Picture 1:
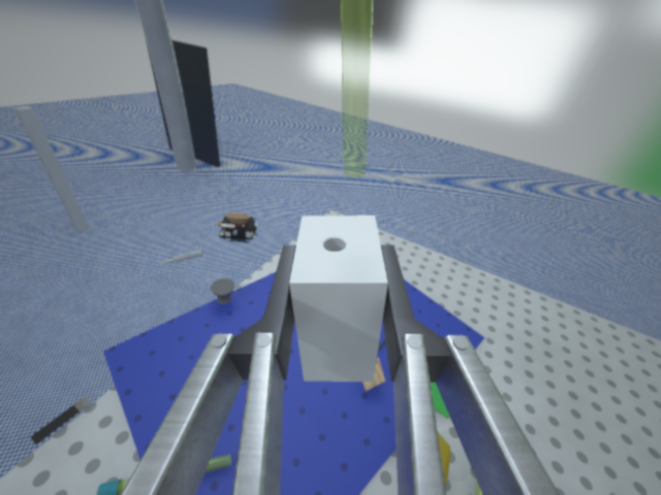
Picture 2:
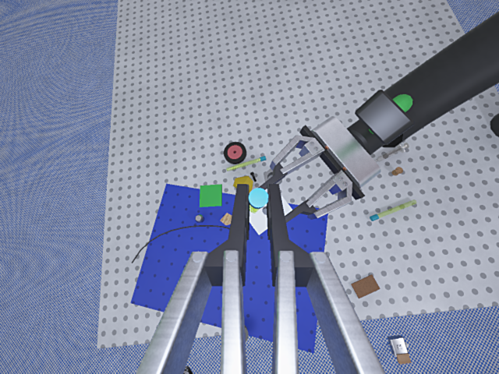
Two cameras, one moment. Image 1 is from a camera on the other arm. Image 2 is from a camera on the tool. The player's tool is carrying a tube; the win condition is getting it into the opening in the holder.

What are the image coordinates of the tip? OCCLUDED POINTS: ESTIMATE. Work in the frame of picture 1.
[354, 173]
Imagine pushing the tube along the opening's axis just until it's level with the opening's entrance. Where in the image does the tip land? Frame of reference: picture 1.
[352, 229]
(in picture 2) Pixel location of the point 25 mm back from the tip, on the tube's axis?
[254, 207]
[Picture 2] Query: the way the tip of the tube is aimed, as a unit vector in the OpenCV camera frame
[-0.01, 0.17, 0.99]
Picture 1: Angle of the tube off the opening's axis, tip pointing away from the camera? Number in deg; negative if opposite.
+2.3
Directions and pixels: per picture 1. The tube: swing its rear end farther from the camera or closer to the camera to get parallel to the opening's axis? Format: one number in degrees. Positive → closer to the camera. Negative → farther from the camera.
-2.3
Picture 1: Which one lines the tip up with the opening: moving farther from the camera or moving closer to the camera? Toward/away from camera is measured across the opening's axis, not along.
closer
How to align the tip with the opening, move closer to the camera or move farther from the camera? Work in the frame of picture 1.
closer
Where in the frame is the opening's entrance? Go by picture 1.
[334, 243]
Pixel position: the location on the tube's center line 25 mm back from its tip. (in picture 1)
[355, 107]
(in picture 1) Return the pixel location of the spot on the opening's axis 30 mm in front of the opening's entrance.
[334, 180]
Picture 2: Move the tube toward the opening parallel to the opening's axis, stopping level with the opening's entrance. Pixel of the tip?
[254, 210]
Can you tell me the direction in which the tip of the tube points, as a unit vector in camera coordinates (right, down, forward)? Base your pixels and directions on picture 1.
[0.04, 0.76, 0.64]
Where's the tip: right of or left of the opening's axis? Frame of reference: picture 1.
right
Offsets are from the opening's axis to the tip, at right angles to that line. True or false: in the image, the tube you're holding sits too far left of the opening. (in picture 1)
False
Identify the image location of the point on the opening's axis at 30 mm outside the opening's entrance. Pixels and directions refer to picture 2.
[267, 208]
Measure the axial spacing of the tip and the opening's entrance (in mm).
28.0
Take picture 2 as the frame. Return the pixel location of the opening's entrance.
[266, 210]
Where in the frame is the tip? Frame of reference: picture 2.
[254, 208]
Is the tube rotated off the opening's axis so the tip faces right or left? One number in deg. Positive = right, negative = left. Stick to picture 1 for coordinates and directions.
+1.3
